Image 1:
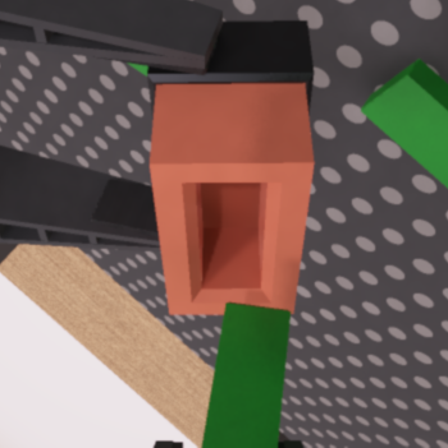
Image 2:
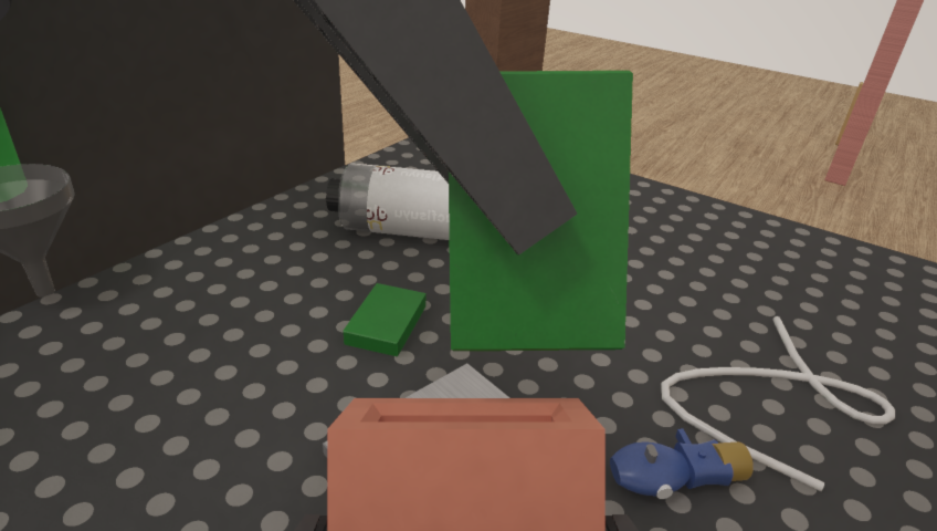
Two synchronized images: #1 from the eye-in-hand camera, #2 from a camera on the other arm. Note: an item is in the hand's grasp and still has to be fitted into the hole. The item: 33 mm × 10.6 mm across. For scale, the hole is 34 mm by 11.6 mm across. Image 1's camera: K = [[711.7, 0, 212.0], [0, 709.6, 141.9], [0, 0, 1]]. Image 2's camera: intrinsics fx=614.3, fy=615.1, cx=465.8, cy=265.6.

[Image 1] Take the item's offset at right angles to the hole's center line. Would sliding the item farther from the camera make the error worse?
Yes
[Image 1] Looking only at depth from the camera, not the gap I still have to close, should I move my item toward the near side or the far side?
Toward the near side.
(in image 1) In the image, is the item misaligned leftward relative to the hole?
No
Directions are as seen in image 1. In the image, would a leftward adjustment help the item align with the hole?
Yes
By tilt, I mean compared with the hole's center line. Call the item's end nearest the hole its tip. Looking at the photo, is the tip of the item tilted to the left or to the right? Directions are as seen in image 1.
To the right.
